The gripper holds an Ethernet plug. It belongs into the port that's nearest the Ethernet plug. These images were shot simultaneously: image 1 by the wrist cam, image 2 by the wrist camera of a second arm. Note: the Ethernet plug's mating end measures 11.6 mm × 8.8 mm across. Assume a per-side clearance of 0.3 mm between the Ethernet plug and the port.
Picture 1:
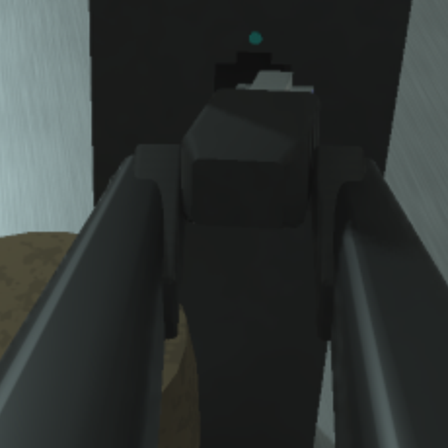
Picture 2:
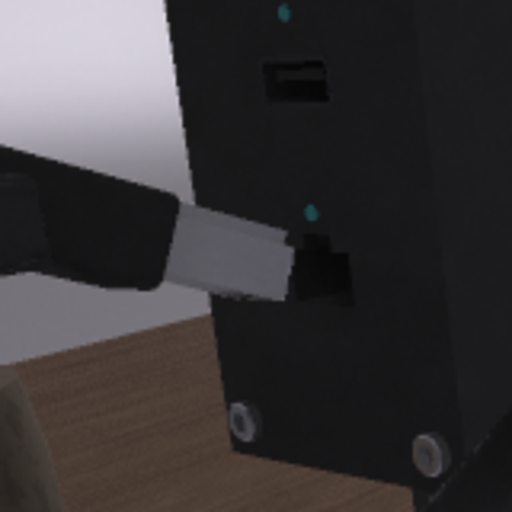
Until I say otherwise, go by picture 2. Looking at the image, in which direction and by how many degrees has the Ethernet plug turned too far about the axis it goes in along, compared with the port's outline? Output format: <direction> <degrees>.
counterclockwise 3.0
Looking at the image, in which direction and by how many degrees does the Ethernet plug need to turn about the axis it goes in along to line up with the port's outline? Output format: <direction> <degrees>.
clockwise 3.0
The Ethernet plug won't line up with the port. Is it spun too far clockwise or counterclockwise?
It's spun 3.0° too far counterclockwise.
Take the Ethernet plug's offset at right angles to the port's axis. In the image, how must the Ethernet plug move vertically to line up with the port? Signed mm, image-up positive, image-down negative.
-1.7 mm
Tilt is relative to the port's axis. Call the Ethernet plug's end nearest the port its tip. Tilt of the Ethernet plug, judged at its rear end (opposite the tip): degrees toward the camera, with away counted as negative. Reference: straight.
-6.6°
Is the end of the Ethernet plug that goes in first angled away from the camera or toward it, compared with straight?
toward
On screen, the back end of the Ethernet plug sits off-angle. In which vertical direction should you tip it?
Down
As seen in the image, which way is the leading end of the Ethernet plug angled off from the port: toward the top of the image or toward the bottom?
bottom
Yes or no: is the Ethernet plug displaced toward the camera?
Yes
